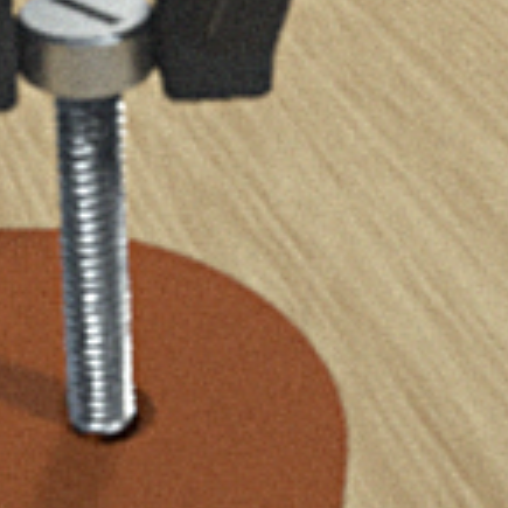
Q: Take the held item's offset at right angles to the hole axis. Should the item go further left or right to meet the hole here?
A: right

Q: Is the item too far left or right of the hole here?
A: left
